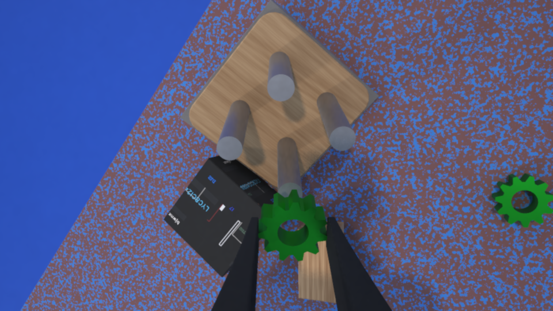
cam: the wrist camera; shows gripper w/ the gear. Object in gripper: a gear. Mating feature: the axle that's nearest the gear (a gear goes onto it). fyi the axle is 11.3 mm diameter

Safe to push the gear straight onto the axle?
Yes. It's lined up and straight, so slide it straight on.
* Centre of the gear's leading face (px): (292, 218)
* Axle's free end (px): (290, 193)
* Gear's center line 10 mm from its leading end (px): (293, 232)
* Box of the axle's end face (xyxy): [277, 182, 302, 204]
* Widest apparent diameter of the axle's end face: 25 px
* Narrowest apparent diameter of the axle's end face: 22 px
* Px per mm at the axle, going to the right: 2.2
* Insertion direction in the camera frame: [0.00, -0.39, 0.92]
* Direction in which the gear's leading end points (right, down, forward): [0.00, -0.39, 0.92]
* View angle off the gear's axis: 32°
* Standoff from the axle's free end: 21.5 mm
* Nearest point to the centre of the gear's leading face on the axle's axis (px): (292, 218)
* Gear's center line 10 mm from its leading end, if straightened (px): (293, 232)
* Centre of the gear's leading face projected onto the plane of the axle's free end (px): (290, 193)
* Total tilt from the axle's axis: 0°
